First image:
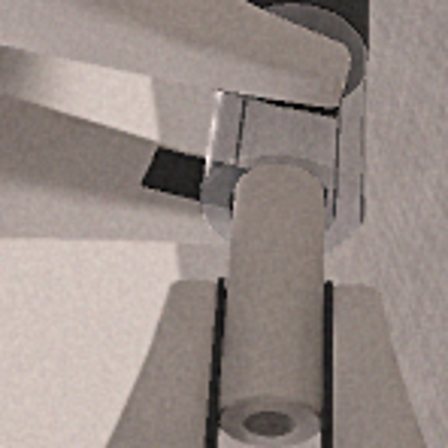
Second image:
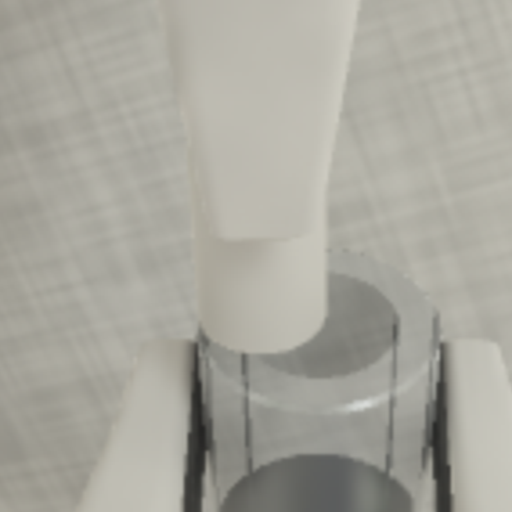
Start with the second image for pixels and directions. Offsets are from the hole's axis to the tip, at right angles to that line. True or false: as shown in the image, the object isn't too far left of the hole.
False
